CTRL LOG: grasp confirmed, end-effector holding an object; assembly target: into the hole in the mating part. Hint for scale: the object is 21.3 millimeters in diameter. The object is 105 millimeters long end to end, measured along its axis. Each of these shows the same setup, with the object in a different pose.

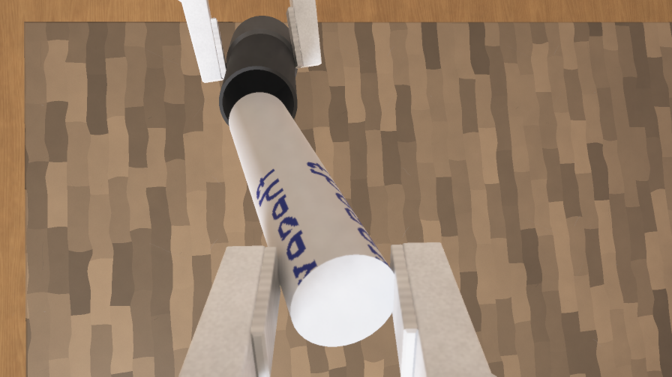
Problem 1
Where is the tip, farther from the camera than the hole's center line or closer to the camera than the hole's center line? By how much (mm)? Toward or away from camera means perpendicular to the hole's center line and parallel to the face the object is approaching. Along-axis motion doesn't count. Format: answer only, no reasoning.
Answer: 5 mm farther

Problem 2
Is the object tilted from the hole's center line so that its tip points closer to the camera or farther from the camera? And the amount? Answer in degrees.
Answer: 5 degrees farther

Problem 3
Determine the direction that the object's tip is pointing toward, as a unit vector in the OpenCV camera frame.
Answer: [-0.28, -0.43, 0.86]

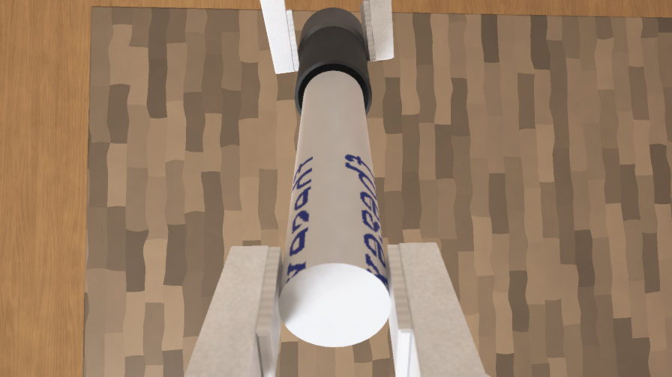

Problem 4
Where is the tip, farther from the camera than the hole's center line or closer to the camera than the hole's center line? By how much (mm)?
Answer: 0 mm

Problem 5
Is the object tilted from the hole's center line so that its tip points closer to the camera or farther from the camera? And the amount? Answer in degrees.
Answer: 0 degrees

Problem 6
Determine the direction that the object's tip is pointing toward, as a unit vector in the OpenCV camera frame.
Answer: [-0.01, -0.51, 0.86]

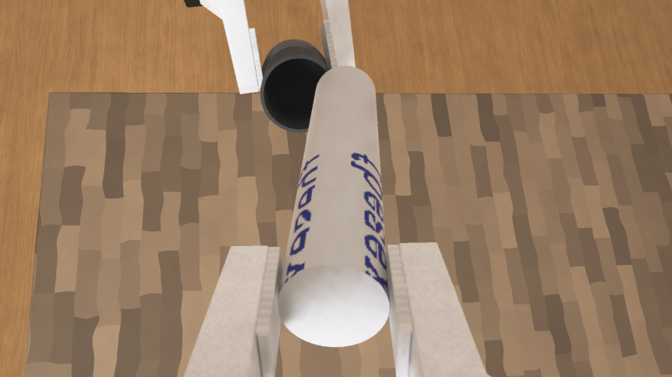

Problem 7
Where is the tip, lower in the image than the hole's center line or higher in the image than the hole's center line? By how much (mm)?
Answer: 0 mm

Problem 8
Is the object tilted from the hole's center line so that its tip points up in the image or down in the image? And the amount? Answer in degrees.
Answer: 14 degrees up

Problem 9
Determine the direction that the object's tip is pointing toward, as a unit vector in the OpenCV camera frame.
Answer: [0.04, -0.53, 0.85]

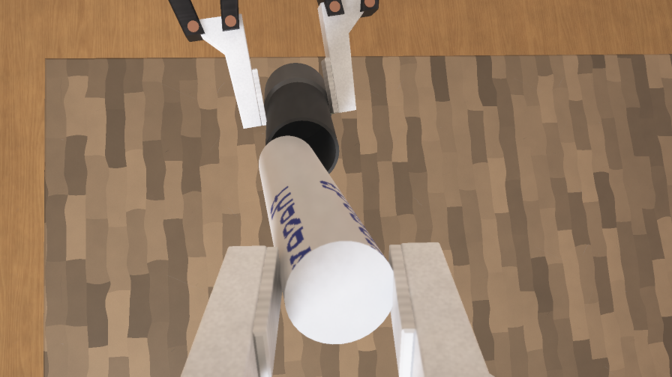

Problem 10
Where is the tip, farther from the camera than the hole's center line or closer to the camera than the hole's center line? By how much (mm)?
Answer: 3 mm farther

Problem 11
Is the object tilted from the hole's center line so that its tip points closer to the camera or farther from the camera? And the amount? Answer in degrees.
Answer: 11 degrees farther

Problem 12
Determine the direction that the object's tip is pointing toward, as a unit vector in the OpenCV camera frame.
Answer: [-0.18, -0.27, 0.94]

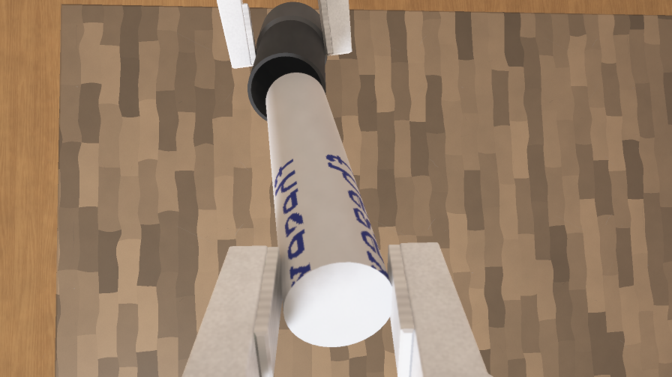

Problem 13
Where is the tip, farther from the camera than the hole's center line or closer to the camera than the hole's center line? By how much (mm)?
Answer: 3 mm farther

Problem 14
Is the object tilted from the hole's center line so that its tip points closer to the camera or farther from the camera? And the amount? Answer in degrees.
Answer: 1 degree farther

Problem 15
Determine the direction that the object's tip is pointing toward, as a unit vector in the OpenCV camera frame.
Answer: [-0.14, -0.51, 0.85]

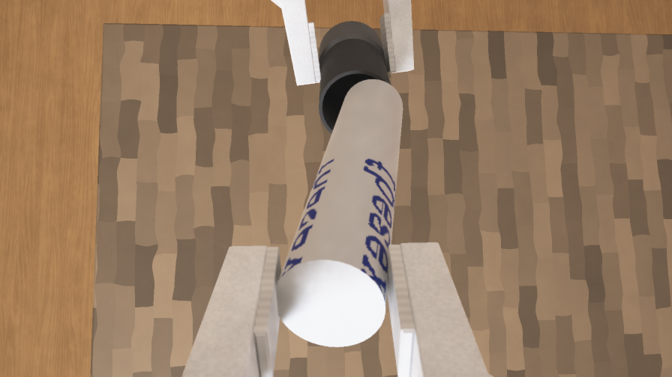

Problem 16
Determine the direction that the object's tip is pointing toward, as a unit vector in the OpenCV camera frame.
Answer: [0.14, -0.48, 0.86]

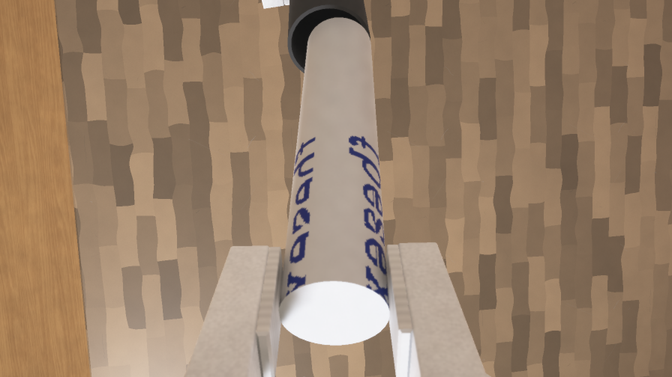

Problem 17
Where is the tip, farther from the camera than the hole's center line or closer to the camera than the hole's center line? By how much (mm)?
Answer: 1 mm farther

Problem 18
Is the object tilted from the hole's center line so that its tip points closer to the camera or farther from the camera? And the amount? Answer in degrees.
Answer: 1 degree farther

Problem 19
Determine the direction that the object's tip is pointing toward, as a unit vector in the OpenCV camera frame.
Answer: [0.01, -0.68, 0.73]

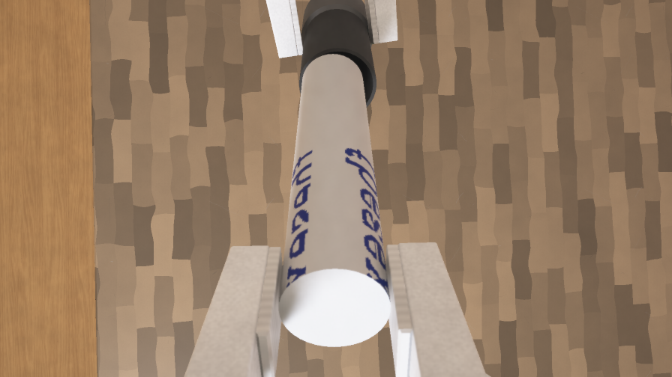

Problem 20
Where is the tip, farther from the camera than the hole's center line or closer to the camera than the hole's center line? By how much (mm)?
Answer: 3 mm closer

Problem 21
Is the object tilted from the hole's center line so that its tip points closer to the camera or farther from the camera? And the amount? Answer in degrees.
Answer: 0 degrees

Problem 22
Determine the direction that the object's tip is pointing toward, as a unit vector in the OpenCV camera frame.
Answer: [-0.01, -0.57, 0.82]
